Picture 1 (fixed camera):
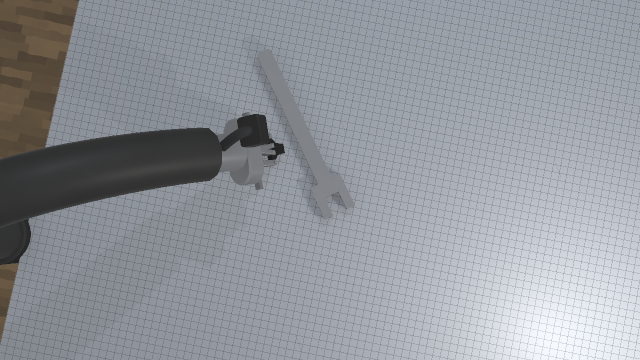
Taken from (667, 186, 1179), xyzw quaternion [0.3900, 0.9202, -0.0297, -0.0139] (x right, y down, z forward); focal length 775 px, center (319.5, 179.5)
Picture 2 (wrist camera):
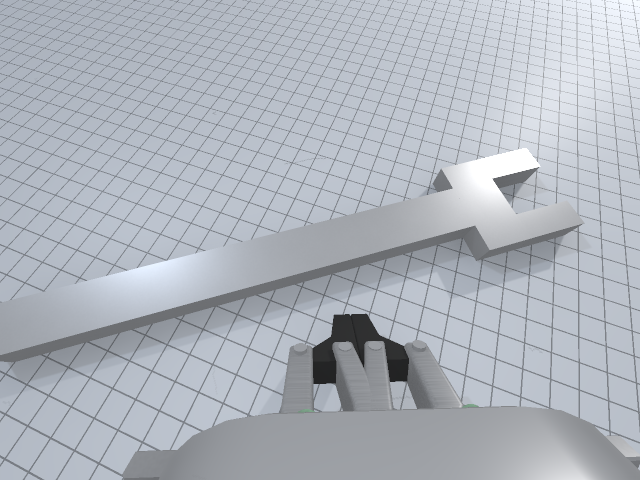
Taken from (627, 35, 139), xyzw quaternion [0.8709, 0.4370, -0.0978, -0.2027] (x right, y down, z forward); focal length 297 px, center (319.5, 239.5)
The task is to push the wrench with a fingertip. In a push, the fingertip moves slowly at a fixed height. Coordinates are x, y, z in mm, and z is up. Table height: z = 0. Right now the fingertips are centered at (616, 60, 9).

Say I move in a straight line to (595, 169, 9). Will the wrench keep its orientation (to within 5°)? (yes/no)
no

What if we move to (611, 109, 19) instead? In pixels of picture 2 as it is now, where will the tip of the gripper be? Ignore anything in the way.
(429, 243)
